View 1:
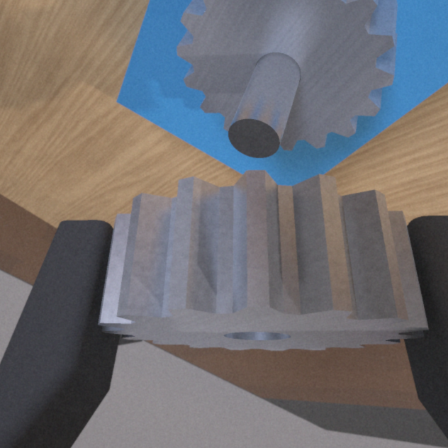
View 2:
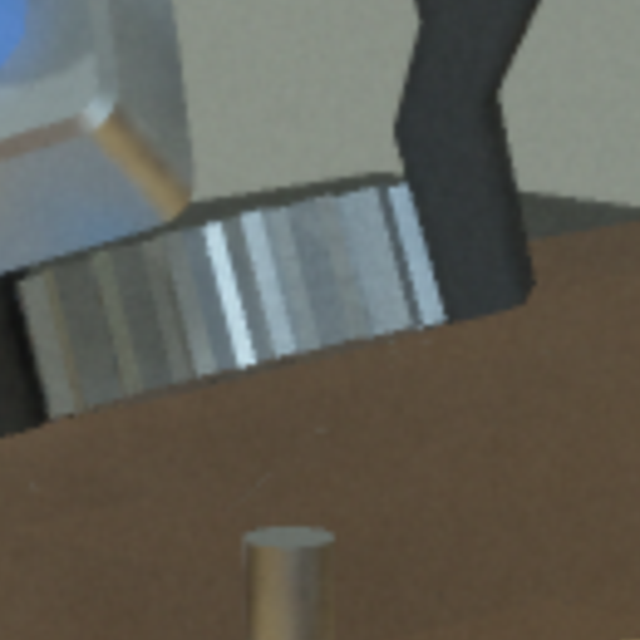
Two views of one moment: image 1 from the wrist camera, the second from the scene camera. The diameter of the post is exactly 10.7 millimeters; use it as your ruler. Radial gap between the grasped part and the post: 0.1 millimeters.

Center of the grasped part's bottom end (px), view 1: [255, 239]
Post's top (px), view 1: [253, 139]
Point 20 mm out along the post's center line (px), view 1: [224, 219]
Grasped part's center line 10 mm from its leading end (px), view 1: [256, 294]
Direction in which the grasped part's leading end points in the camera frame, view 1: [0.03, -0.89, 0.45]
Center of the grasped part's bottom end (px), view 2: [251, 370]
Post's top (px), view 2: [288, 537]
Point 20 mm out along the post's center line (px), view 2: [286, 372]
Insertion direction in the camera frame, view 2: [0.04, 0.99, 0.15]
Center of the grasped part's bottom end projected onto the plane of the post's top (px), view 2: [253, 523]
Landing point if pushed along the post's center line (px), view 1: [277, 165]

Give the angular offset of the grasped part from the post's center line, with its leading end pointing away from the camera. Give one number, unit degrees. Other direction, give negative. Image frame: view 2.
-13

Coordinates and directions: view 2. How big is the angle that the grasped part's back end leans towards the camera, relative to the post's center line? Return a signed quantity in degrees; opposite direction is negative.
-13

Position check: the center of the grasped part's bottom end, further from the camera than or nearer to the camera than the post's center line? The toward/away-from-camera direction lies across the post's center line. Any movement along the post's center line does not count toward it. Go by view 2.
Further

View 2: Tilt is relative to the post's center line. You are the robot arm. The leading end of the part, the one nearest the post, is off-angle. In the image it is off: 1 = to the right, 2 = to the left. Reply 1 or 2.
1

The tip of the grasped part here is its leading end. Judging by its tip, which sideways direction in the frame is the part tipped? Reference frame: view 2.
Right

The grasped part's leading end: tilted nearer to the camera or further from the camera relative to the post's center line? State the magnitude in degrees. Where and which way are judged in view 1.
Nearer, 8 degrees

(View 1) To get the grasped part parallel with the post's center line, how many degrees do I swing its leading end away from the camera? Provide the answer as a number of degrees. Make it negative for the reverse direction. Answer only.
8

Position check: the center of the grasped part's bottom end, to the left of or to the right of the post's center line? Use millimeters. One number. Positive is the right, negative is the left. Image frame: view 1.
6.3

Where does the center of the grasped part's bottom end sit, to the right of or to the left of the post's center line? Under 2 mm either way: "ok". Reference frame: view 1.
Right
